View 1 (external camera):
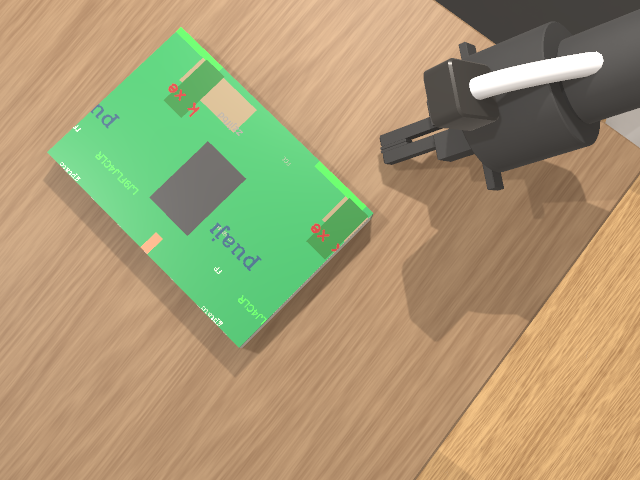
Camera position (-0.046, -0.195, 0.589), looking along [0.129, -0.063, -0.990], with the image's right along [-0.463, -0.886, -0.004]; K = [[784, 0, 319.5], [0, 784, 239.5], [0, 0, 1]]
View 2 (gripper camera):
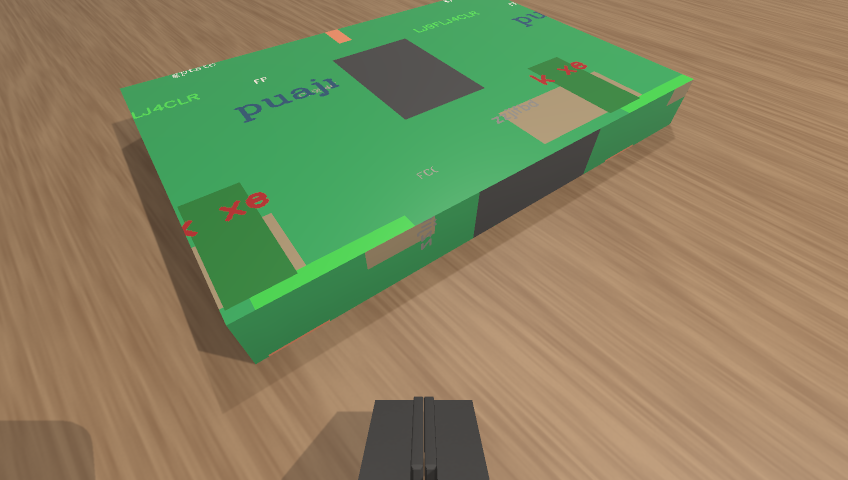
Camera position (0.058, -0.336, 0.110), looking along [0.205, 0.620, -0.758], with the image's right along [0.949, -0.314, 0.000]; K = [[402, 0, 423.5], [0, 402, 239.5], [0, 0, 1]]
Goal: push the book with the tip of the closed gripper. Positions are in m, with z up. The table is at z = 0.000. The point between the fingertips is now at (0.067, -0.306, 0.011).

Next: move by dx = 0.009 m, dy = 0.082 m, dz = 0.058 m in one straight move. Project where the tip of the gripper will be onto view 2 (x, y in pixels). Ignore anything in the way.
(356, 14)

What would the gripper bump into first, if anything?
Nothing
